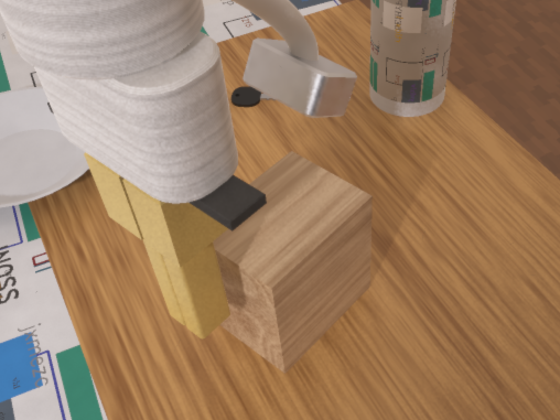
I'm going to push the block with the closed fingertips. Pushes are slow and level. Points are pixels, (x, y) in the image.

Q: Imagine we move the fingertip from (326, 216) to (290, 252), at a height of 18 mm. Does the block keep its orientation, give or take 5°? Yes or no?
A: No
